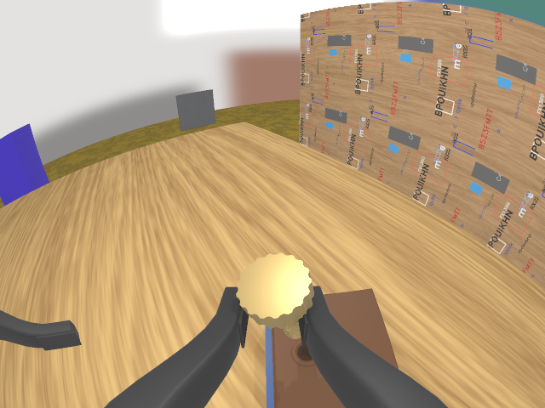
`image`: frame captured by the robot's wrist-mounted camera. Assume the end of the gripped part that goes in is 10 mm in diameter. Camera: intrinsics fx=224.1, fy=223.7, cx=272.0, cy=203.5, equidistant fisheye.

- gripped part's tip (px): (295, 330)
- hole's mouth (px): (307, 351)
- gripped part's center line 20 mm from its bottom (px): (288, 315)
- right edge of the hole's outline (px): (316, 353)
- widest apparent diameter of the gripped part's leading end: 20 px
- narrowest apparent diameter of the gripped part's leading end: 18 px
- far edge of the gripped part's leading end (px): (298, 321)
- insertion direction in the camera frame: [0.02, 0.83, 0.56]
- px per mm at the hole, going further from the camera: 1.6
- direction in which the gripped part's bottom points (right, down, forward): [0.24, 0.76, 0.61]
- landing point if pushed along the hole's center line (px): (292, 348)
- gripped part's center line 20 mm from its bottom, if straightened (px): (299, 311)
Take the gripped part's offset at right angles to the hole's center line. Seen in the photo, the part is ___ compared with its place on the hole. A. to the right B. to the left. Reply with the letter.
B
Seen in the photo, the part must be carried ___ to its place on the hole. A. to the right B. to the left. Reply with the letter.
A
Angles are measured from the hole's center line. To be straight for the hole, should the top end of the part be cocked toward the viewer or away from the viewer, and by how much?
Away from the viewer, 8°
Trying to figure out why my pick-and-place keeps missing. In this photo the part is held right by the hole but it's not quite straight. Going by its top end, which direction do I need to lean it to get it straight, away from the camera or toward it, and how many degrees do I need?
Away from the camera, 8°
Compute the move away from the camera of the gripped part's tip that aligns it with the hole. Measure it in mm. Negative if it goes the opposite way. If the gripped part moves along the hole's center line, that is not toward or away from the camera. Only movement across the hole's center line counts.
-0.2
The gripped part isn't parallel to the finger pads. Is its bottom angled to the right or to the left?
right
